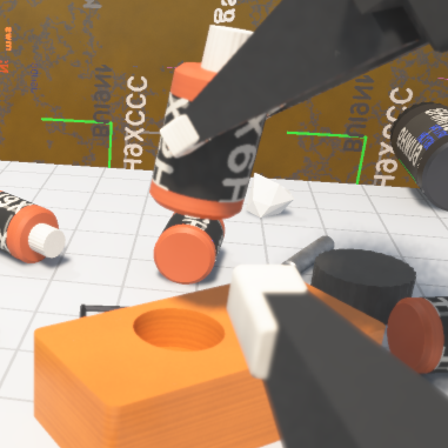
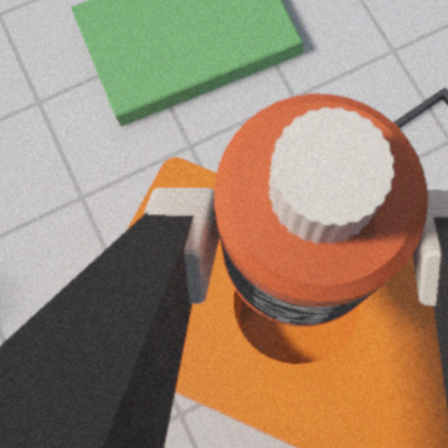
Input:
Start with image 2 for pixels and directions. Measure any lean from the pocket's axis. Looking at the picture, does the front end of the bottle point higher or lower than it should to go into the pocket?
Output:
higher
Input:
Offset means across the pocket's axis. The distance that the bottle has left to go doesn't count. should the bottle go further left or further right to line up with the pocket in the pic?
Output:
further left
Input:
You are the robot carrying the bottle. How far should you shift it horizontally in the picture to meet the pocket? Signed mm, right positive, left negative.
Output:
-3 mm
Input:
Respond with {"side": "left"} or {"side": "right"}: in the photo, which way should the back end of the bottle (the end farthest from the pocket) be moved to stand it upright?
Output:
{"side": "left"}
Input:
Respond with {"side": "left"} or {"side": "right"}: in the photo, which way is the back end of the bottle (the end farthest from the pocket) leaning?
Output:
{"side": "right"}
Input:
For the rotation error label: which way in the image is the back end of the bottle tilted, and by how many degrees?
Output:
Right, 6°
